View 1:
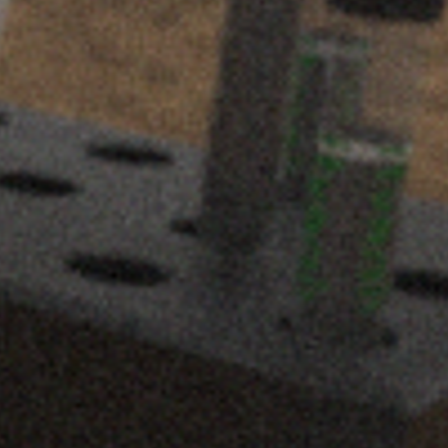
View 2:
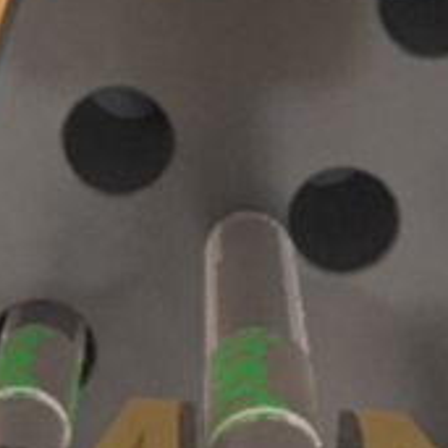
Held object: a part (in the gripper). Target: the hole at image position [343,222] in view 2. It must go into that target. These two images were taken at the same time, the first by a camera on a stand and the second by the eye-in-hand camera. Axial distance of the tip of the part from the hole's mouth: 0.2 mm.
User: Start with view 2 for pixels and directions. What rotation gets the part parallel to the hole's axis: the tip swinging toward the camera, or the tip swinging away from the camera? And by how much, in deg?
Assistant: 0°

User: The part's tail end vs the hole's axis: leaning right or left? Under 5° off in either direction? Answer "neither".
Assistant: neither
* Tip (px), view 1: [230, 253]
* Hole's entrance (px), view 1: [220, 230]
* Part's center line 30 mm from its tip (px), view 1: [263, 16]
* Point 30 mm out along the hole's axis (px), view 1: [251, 1]
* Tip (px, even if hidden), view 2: [247, 240]
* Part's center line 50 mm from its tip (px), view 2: [262, 437]
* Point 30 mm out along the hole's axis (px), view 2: [367, 323]
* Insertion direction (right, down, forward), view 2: [0.02, -0.31, 0.95]
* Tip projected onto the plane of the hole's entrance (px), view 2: [247, 240]
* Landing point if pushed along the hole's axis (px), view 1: [230, 254]
